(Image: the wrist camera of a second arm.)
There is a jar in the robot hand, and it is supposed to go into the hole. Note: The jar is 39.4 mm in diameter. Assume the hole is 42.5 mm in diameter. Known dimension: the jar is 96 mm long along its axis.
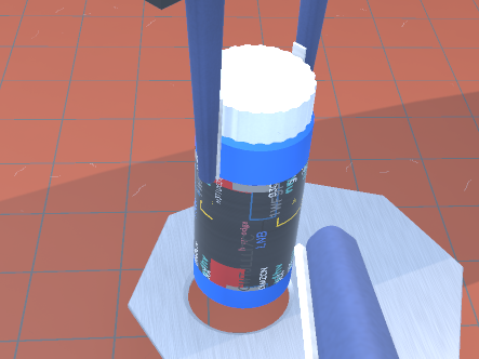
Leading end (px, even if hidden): (242, 273)
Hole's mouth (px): (238, 291)
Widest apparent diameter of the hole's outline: 101 px
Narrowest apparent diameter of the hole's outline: 75 px
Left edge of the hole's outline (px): (188, 290)
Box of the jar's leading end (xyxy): [198, 241, 285, 307]
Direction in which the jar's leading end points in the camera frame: [-0.09, 0.69, 0.72]
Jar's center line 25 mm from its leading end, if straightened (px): (243, 228)
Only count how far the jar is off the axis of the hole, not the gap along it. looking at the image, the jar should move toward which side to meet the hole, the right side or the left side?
the left side
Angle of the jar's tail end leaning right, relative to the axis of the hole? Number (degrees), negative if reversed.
2
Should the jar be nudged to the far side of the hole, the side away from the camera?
Yes
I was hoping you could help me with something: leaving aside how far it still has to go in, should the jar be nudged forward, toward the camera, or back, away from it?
back
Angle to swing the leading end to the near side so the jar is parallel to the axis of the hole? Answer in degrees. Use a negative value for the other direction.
3
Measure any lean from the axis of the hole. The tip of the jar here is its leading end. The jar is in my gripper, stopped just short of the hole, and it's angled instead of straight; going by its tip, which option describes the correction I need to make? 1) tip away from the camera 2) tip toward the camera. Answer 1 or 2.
2
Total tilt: 4°
